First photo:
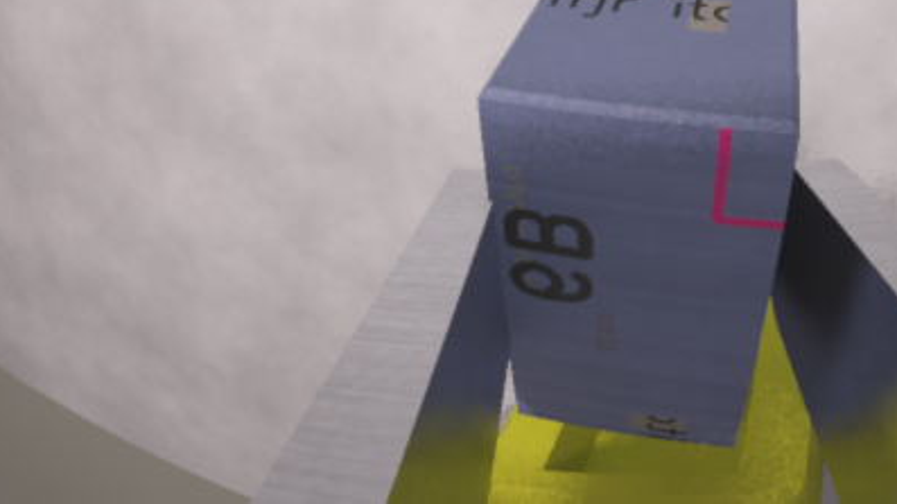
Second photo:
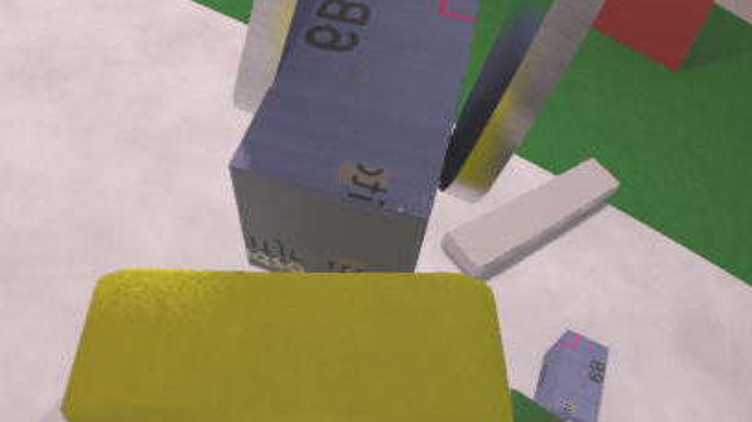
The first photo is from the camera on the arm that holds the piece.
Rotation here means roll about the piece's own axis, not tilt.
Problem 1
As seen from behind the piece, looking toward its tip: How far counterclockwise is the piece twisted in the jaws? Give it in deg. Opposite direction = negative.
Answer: -13

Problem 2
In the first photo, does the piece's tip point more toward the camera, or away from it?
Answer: away

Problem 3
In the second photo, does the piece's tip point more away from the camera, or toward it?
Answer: toward

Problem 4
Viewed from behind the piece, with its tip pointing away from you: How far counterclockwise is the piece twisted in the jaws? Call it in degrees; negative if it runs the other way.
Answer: -13
